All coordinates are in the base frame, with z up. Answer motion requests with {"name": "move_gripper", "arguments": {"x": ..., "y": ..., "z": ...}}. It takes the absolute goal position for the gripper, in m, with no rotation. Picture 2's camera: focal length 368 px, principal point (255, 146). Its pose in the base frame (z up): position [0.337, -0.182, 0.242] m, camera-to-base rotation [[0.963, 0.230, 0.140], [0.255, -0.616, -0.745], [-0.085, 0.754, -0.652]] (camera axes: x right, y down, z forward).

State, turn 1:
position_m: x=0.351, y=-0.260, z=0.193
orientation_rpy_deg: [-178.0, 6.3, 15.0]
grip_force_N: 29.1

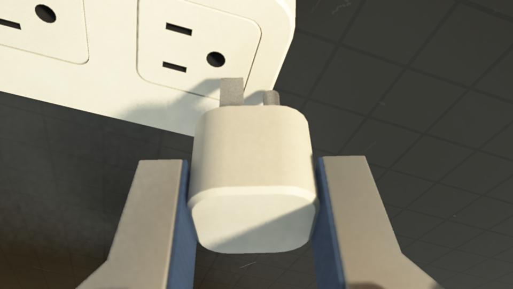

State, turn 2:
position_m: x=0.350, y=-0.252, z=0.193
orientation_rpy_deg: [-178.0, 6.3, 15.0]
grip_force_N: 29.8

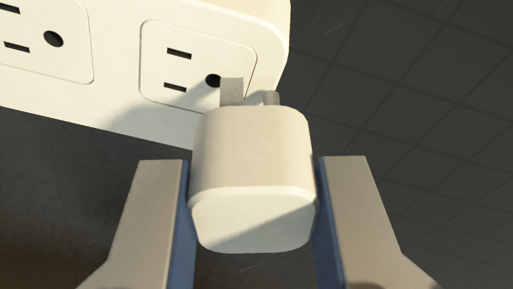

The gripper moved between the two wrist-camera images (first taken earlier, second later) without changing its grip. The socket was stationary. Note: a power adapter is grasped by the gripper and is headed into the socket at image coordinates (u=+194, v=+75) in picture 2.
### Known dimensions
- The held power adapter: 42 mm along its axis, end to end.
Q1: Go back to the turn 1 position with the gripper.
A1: {"name": "move_gripper", "arguments": {"x": 0.351, "y": -0.260, "z": 0.193}}

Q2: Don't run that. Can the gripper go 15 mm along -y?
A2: {"name": "move_gripper", "arguments": {"x": 0.350, "y": -0.267, "z": 0.193}}

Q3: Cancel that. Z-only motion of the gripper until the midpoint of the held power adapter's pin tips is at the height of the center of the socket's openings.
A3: {"name": "move_gripper", "arguments": {"x": 0.350, "y": -0.252, "z": 0.190}}
